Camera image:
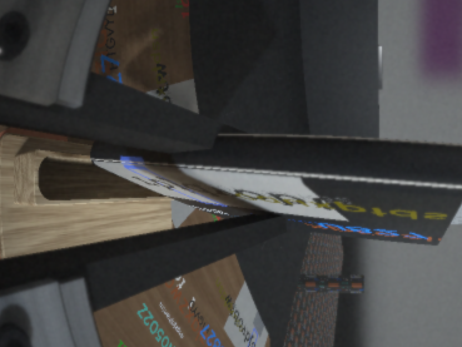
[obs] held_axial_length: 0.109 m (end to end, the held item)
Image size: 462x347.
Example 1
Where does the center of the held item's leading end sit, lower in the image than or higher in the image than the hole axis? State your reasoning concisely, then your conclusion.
Leading end at (173, 187), hole at (131, 180)
Gap along the axis ≈ 15.2 mm
Pushed straight in, it lands at (150, 187)
Its miss has a component of 7.5 px toward the bottom of the picture
Scale that way ≈ 2.36 px/mm
Offset = 7.5 / 2.36 = 3.2 mm
Final answer: lower
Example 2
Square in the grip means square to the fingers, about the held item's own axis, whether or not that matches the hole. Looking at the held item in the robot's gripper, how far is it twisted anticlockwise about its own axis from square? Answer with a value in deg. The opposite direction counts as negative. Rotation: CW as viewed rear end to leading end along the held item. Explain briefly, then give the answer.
Across its leading end, its midline runs from (171, 198) to (176, 176)
Square in the fingers, that would run from (173, 198) to (174, 176)
So it's rolled about 17° clockwise
Final answer: -17
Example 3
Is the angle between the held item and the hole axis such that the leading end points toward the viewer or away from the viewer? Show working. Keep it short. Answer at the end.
If it were straight, the held item would be seen about 50° from end-on
It's seen about 41° from end-on
Its rear end leans 50 - 41 = 9° toward the viewer, so its leading end points away from the viewer
Final answer: away
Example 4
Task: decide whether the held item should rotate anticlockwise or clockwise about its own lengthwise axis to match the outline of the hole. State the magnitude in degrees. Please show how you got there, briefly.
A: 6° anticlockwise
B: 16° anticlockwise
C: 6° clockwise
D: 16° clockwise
Across its leading end, its midline runs from (171, 198) to (176, 176)
Matched to the hole, that would run from (173, 198) to (174, 176)
So it's rolled about 16° clockwise
Final answer: B
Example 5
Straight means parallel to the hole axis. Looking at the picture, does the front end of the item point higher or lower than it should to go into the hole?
higher
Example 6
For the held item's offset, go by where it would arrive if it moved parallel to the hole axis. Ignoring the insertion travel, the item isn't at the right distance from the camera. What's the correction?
Bring it closer to the camera.
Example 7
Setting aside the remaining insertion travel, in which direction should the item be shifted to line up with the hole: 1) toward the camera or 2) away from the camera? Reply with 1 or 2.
1
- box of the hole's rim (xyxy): [39, 155, 191, 200]
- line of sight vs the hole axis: 42°
